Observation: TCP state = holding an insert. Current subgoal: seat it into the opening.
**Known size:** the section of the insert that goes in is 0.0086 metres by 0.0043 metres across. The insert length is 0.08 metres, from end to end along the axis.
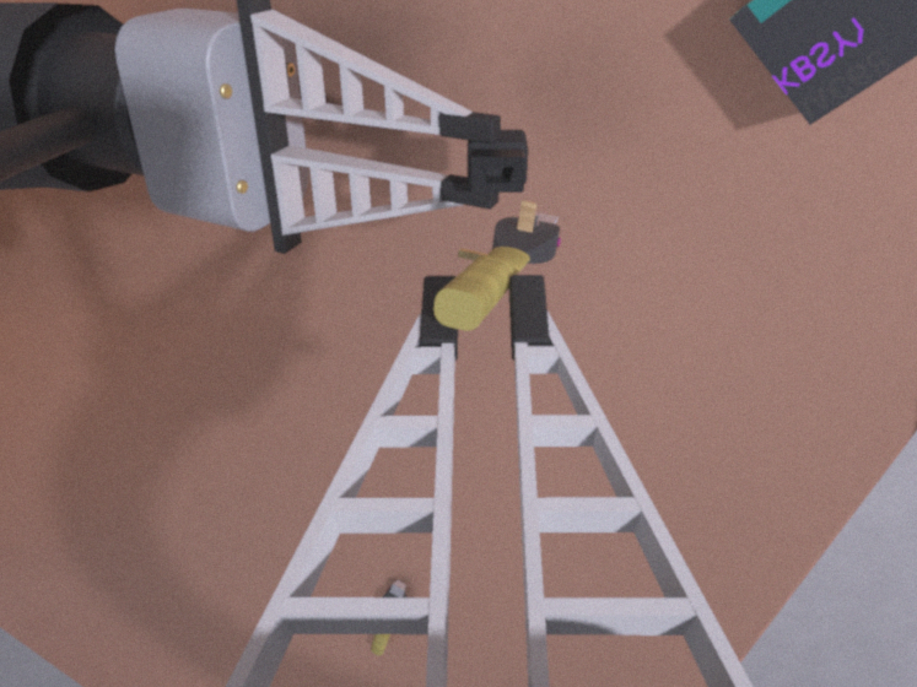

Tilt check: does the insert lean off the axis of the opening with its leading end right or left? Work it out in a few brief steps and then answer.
Leading end at (543, 220)
50 mm back along its center line: (499, 267)
If it were straight, that would be at (561, 310)
The difference has a component of 55.8 px left
At about 4.33 px/mm, that's 55.8 / 4.33 = 12.9 mm
Its tail end leans asin(12.9 / 50) = 15° that way, so its leading end points right
Answer: right

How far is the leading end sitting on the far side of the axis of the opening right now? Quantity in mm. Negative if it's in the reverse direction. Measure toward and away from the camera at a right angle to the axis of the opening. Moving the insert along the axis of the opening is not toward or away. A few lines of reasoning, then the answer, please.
Leading end at (543, 220), opening at (498, 174)
Gap along the axis ≈ 12.2 mm
Pushed straight in, it lands at (540, 204)
Its miss has a component of 35.0 px away from the camera
Scale that way ≈ 3.03 px/mm
Offset = 35.0 / 3.03 = 11.6 mm
Answer: 11.6

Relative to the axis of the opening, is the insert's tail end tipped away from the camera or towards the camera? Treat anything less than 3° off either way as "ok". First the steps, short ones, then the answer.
Leading end at (543, 220)
50 mm back along its center line: (499, 267)
If it were straight, that would be at (561, 310)
The difference has a component of 44.3 px towards the camera
At about 3.71 px/mm, that's 44.3 / 3.71 = 11.9 mm
Its tail end leans asin(11.9 / 50) = 14° that way, so its leading end points away from the camera
Answer: towards

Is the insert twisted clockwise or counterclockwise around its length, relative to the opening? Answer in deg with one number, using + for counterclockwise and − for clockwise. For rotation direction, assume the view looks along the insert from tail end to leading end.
-5

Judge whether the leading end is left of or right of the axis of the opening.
right

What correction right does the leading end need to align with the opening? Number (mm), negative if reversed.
-11.8
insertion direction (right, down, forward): [0.01, -0.49, 0.87]
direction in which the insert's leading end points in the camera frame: [0.31, -0.29, 0.91]
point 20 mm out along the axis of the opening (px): (499, 200)
